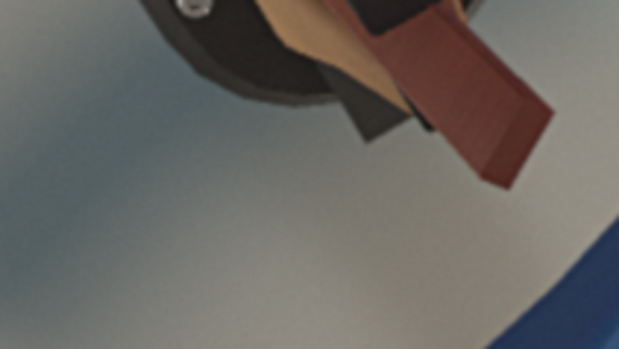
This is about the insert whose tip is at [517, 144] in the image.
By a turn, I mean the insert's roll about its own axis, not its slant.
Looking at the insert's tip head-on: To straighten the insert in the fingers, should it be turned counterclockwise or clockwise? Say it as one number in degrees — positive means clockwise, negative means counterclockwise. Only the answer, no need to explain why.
32
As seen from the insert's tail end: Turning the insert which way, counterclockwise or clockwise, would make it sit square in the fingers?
Counterclockwise
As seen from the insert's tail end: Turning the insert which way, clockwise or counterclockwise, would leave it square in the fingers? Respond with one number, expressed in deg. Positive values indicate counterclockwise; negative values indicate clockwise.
32
